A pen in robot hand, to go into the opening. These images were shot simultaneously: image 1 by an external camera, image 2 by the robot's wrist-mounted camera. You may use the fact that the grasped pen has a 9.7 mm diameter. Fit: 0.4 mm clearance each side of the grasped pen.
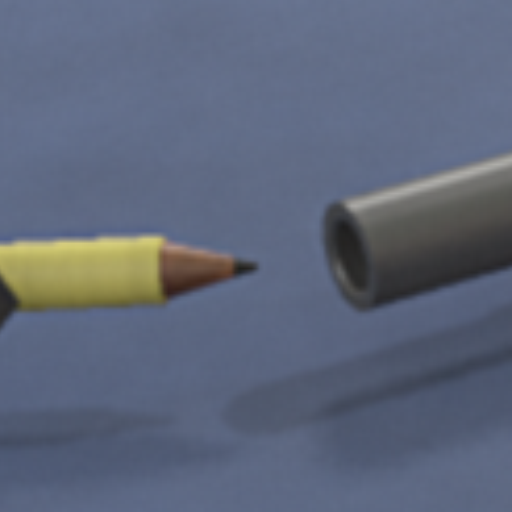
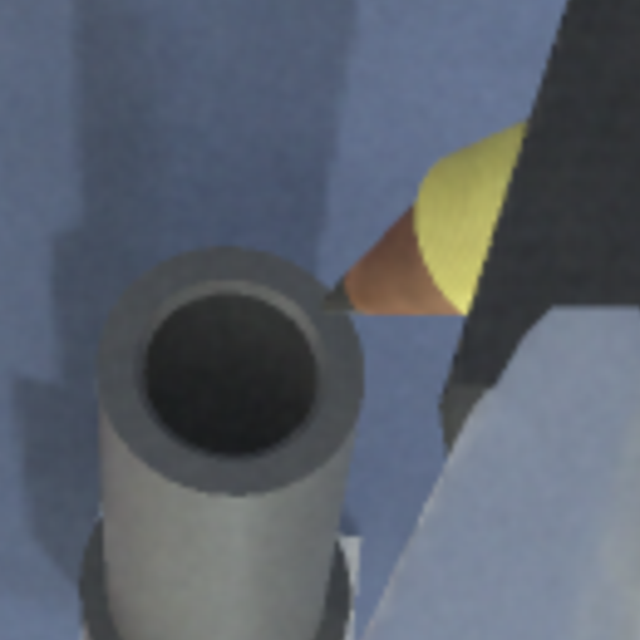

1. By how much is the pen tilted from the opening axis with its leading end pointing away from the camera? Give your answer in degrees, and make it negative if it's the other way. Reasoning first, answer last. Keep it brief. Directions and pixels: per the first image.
If it were straight, the pen would be seen about 68° from end-on
It's seen about 100° from end-on
Its back end leans 100 - 68 = 32° away from the camera, so its leading end points toward the camera
Answer: -32
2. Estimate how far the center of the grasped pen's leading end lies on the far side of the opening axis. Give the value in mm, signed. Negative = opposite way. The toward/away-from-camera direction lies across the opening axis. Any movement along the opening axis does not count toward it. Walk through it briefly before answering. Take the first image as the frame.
The first image: leading end at (258, 266), opening at (349, 257)
The second image: leading end at (328, 304), opening at (231, 368)
Let g be the gap along the axis, d the offset away from the first image's camera, and s the offset downward in the first image
s ≈ -2.3 mm
In the first image it looks 12.7 mm out along the axis: 0.92 g + 0.4 d = 12.7
In the second image it looks 5.2 mm across the axis (right is positive): 0.94 d - 0.35 s = 5.2
Solving: g = 11.8 mm, d = 4.7 mm
Answer: 4.7
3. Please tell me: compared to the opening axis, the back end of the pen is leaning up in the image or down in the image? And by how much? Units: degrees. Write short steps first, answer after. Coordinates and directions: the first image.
Leading end at (258, 266)
30 mm back along its center line: (50, 276)
If it were straight, that would be at (64, 322)
The difference has a component of 48.8 px up in the image
At about 7.11 px/mm, that's 48.8 / 7.11 = 6.9 mm
Its back end leans asin(6.9 / 30) = 13° that way, so its leading end points down in the image
Answer: Up, 13 degrees
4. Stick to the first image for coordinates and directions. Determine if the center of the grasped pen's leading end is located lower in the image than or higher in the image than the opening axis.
Higher
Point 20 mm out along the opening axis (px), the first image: (222, 294)
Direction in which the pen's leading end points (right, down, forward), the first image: [1.00, -0.05, -0.08]
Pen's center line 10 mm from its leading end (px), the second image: (443, 256)
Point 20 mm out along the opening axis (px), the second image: (243, 222)
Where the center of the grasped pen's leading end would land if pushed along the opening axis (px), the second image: (315, 385)
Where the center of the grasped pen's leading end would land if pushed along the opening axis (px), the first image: (332, 245)
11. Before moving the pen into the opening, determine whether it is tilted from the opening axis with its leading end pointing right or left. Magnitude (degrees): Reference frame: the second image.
Left, 35 degrees
